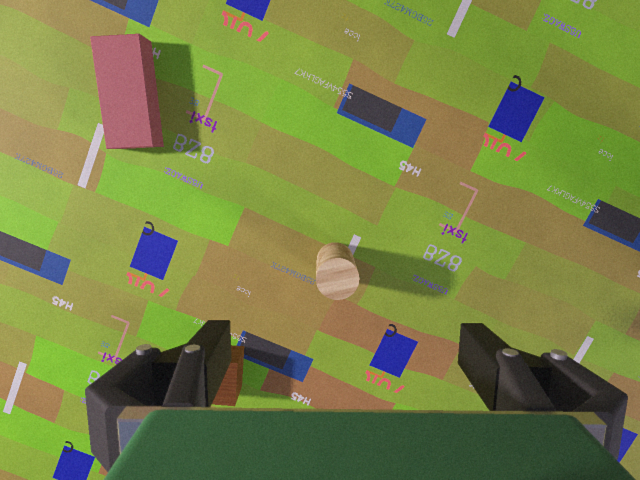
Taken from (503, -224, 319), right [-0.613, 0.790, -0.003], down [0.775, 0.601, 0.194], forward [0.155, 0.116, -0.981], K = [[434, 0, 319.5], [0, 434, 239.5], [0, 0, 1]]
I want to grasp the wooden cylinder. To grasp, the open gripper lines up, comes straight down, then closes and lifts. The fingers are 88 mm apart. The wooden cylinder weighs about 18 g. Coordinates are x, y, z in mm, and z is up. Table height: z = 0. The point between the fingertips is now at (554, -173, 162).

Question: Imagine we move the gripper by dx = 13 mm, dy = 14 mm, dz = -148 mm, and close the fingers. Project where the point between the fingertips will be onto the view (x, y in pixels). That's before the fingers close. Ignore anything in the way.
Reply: (337, 280)

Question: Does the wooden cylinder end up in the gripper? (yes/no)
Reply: yes
